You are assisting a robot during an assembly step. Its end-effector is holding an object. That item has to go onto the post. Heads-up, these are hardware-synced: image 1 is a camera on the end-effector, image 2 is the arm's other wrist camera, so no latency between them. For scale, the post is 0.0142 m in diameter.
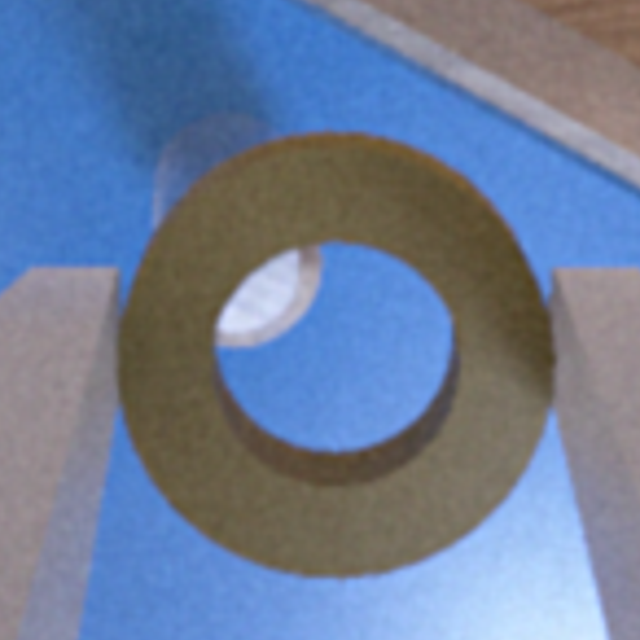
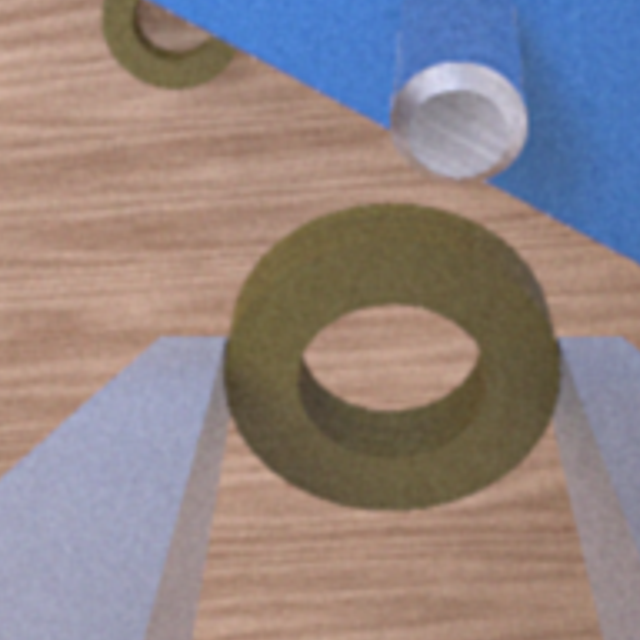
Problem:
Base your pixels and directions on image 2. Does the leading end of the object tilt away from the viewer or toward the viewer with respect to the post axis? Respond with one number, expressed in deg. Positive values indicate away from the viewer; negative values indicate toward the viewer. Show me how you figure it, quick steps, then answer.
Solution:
If it were straight, the object would be seen about 37° from end-on
It's seen about 37° from end-on
Its rear end leans 37 - 37 = 0°
Final answer: 0

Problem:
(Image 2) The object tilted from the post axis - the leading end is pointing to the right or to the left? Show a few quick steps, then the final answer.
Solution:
Leading end at (390, 338)
10 mm back along its center line: (393, 418)
If it were straight, that would be at (384, 418)
The difference has a component of 8.5 px to the right
At about 13.09 px/mm, that's 8.5 / 13.09 = 0.6 mm
Its rear end leans asin(0.6 / 10) = 3° that way, so its leading end points to the left
Final answer: Left

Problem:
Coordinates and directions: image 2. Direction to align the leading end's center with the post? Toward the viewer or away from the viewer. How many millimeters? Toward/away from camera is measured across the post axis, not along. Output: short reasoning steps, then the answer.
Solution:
Image 2: leading end at (390, 338), post at (458, 134)
Image 1: leading end at (333, 335), post at (236, 269)
Let g be the gap along the axis, d the offset away from image 2's camera, and s the offset to the right in image 2
s ≈ -5.4 mm
In image 2 it looks 17.1 mm out along the axis: 0.47 g + 0.88 d + 0.04 s = 17.1
In image 1 it looks 4.8 mm out along the axis: 0.27 g - 0.96 d - 0.11 s = 4.8
Solving: g = 29.5 mm, d = 3.9 mm
Final answer: Toward, 3.9 mm
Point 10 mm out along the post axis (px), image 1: (240, 306)
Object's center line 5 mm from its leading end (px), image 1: (335, 361)
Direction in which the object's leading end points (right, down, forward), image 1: [0.00, -0.07, 1.00]
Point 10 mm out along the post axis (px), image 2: (457, 183)
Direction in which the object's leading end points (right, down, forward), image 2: [0.00, -0.43, 0.90]
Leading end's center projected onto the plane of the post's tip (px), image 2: (404, 166)
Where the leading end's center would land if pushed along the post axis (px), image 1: (303, 220)
